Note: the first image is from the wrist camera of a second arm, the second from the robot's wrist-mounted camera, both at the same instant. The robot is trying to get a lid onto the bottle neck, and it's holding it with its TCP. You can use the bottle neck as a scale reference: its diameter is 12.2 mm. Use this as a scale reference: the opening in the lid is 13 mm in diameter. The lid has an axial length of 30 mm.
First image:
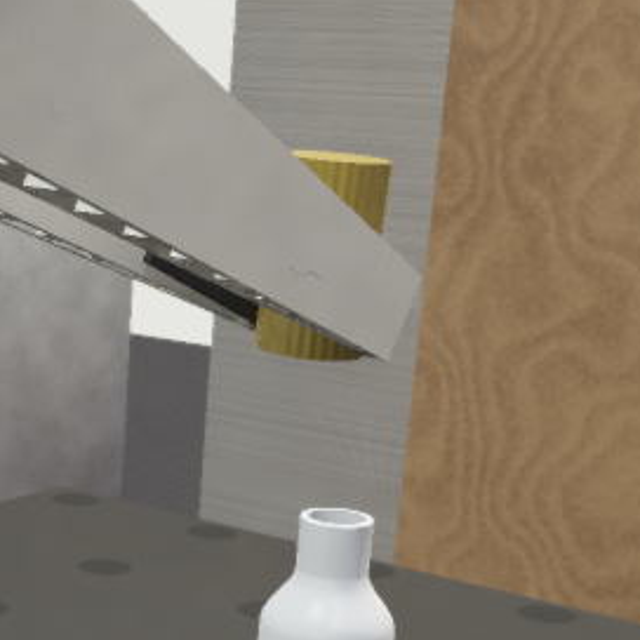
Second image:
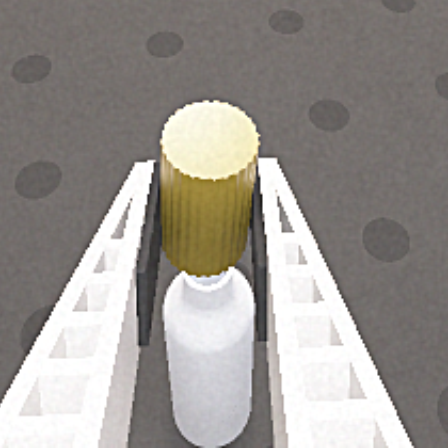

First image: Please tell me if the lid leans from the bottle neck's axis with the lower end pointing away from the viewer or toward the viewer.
Away

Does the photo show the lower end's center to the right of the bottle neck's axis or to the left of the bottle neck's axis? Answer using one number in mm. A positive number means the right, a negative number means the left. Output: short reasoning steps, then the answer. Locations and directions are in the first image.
Lower end at [308, 349], bottle neck at [337, 516]
Gap along the axis ≈ 29.1 mm
Pushed straight on, it lands at [292, 524]
Its miss has a component of 43.5 px to the left
Scale that way ≈ 6.08 px/mm
Offset = 43.5 / 6.08 = 7.2 mm
=> -7.2

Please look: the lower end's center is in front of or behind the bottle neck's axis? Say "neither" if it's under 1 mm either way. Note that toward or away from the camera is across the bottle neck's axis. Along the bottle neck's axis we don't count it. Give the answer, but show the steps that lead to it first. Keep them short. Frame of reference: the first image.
The first image: lower end at [308, 349], bottle neck at [337, 516]
The second image: lower end at [204, 236], bottle neck at [207, 265]
Let g be the gap along the axis, d the offset away from the first image's camera, and s the offset to the right in the first image
s ≈ -7.1 mm
In the first image it looks 26.3 mm out along the axis: 0.97 g + 0.25 d = 26.3
In the second image it looks -0.5 mm across the axis (right is positive): -0.65 d + 0.76 s = -0.5
Solving: g = 29.1 mm, d = -7.5 mm
=> In front
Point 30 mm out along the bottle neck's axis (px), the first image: [354, 339]
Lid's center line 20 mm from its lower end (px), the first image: [325, 223]
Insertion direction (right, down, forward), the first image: [-0.03, 0.95, 0.30]
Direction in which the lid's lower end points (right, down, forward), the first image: [-0.08, 0.94, 0.33]
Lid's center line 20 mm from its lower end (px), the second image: [208, 174]
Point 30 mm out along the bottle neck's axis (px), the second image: [205, 188]
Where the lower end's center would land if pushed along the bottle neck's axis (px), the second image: [207, 309]
